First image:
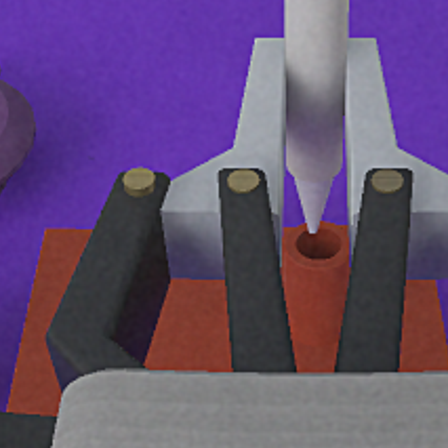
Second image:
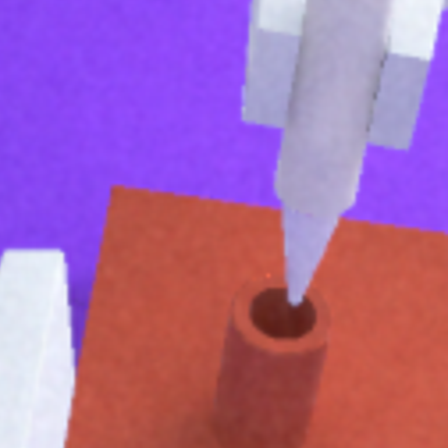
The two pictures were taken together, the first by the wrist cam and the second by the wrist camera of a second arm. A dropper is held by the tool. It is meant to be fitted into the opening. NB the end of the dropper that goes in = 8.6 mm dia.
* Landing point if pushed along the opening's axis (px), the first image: [313, 242]
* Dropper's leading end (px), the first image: [312, 230]
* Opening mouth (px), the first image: [318, 243]
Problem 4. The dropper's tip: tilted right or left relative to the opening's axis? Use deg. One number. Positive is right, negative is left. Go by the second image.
1
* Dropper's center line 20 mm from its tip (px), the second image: [315, 187]
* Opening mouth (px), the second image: [282, 313]
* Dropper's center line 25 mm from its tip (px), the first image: [314, 142]
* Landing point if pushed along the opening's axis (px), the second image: [290, 316]
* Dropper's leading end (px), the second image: [294, 299]
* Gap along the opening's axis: 3.5 mm
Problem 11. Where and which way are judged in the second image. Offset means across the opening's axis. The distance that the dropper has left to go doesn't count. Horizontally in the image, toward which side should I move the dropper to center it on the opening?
The left.
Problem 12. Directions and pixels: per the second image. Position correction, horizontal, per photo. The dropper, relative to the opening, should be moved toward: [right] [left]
Left
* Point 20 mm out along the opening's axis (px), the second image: [303, 213]
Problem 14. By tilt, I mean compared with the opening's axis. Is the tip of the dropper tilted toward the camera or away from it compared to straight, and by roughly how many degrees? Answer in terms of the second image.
Toward the camera, 5°
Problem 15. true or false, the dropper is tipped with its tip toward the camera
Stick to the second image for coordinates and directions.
true
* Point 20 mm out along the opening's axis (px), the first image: [318, 169]
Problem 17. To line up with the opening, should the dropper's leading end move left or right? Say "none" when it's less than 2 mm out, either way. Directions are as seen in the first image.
none
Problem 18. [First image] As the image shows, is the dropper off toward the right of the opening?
No
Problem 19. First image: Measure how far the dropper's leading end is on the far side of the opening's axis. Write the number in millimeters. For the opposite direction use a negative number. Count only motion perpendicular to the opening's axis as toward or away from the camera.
0.3
